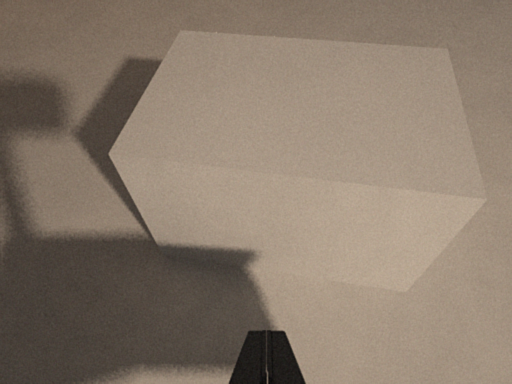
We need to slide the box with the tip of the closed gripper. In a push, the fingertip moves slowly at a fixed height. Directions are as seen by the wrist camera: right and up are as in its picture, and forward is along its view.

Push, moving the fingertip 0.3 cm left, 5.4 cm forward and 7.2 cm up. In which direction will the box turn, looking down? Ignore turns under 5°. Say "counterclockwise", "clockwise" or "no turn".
clockwise

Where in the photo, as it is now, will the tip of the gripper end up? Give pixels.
[258, 176]

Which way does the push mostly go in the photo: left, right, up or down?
up

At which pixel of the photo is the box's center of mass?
[292, 160]

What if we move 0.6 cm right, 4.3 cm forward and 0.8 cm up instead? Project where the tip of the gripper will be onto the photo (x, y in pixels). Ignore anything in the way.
[275, 289]
